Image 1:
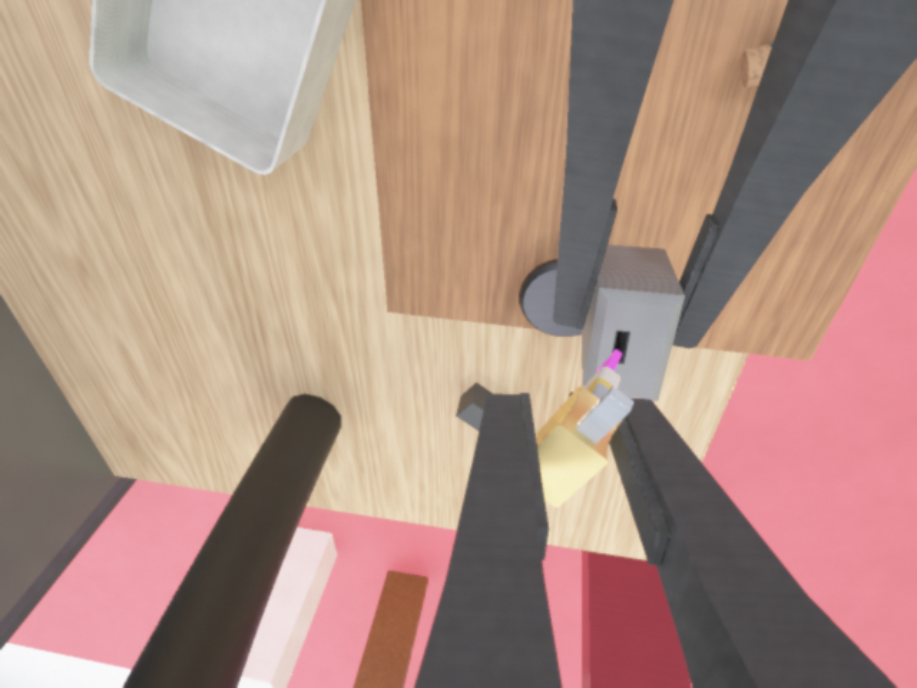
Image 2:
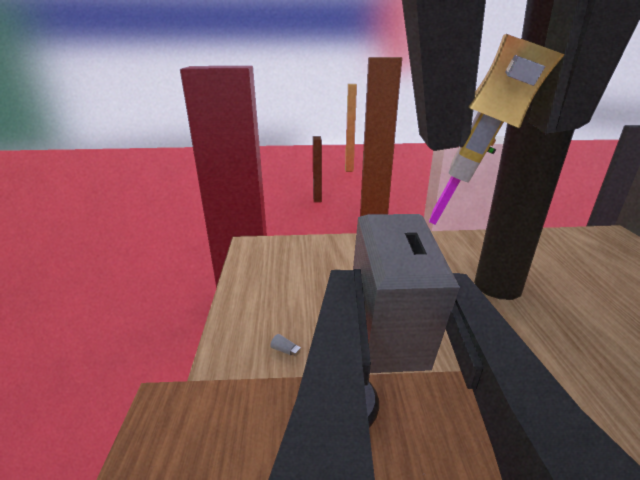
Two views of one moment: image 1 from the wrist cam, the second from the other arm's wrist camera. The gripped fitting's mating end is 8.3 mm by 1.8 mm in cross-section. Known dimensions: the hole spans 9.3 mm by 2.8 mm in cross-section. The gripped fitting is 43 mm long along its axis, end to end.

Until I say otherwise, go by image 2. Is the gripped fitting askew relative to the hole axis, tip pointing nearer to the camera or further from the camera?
nearer

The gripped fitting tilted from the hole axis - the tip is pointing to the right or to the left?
left

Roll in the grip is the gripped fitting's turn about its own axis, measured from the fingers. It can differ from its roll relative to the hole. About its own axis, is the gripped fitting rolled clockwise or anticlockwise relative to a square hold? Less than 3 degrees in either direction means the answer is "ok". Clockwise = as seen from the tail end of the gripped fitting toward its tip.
clockwise

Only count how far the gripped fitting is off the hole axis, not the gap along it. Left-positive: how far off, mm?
-3.3 mm

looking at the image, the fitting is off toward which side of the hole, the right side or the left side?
the right side

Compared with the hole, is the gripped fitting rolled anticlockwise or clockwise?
clockwise

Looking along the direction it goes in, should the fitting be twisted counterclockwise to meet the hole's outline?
Yes.

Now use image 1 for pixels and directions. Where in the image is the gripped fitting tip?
[609, 361]

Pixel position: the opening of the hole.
[620, 347]

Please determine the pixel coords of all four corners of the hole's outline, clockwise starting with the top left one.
[617, 331], [628, 332], [622, 362], [612, 361]

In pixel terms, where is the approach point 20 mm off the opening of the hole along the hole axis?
[626, 388]

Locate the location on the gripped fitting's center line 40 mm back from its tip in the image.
[563, 457]

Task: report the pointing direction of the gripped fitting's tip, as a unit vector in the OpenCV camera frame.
[0.45, -0.45, 0.77]

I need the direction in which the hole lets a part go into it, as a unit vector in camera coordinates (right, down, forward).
[0.19, -0.49, 0.85]

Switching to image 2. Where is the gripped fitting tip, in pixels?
[433, 217]

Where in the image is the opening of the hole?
[415, 243]

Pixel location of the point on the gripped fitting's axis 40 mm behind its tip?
[521, 60]

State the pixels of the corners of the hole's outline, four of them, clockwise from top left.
[406, 233], [415, 233], [425, 253], [414, 253]

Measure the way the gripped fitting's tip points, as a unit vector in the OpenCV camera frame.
[-0.29, 0.79, 0.55]

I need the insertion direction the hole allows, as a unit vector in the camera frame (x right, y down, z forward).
[-0.02, 0.80, 0.60]

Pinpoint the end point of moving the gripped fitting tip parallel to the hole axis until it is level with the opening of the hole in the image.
[427, 244]

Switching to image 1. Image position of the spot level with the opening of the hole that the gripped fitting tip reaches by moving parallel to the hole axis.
[607, 344]
